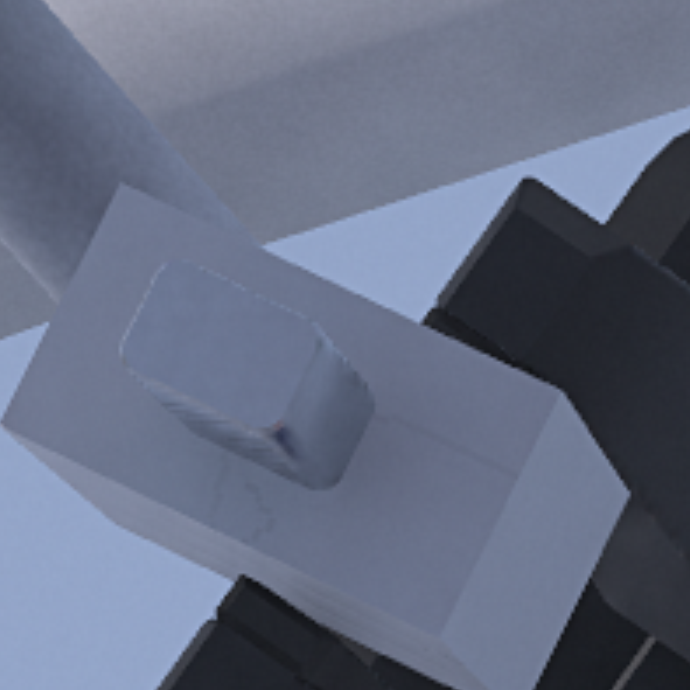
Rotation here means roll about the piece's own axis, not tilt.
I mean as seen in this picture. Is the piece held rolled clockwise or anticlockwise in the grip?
anticlockwise
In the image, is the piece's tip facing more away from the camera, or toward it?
toward
